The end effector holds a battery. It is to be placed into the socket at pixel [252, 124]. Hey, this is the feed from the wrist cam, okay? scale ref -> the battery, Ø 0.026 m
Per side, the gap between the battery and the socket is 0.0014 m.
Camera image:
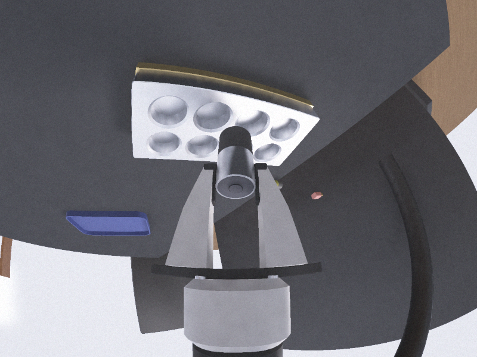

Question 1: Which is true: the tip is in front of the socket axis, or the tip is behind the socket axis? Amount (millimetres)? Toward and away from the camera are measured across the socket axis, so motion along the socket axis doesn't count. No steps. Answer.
4.9 mm in front
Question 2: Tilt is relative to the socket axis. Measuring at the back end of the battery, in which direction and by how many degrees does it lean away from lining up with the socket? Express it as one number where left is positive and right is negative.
+8°
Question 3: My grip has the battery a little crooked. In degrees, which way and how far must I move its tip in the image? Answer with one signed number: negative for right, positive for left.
8°
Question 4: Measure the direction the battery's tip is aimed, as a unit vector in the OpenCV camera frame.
[-0.02, -0.77, 0.64]
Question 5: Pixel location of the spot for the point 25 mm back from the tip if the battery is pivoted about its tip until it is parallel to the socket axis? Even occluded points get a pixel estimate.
(242, 163)
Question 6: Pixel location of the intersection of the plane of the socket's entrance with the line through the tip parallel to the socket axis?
(232, 126)
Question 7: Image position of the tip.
(235, 138)
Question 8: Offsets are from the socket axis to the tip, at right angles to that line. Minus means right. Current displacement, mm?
17.8 mm
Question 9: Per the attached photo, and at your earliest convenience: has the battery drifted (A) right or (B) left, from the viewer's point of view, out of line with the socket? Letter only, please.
B
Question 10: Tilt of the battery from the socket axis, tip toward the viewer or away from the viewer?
Away
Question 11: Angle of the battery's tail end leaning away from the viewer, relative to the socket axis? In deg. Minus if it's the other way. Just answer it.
-12
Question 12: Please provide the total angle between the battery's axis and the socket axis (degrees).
15
